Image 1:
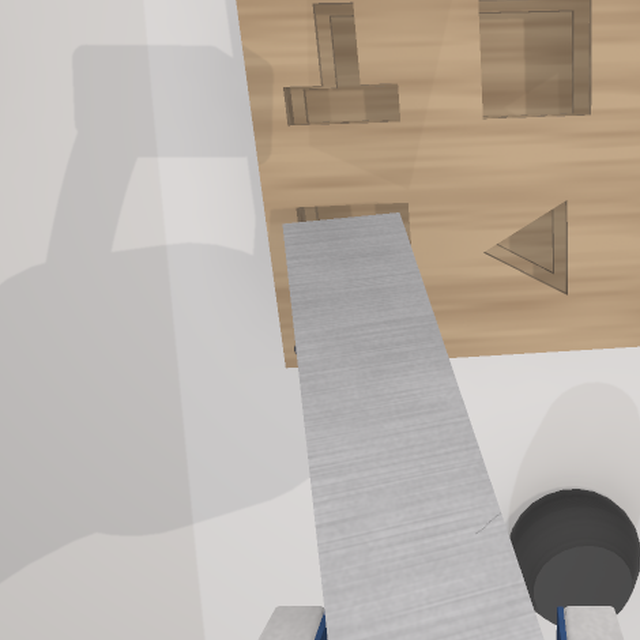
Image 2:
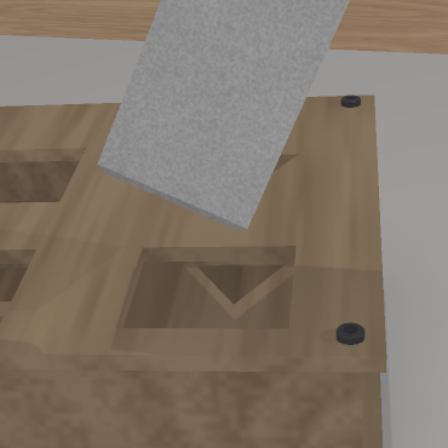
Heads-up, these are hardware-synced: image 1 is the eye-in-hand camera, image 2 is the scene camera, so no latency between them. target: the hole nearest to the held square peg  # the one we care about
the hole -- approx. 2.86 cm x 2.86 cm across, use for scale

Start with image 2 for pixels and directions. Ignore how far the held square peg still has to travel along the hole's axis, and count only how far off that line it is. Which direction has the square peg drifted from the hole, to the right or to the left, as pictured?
It has drifted to the left.

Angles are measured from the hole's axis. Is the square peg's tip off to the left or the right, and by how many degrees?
The left, 27°

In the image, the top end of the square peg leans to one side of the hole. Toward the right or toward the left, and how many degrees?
Toward the right, 27°

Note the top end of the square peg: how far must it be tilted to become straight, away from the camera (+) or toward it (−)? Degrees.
-9°

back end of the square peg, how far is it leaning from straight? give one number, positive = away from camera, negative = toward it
+9°
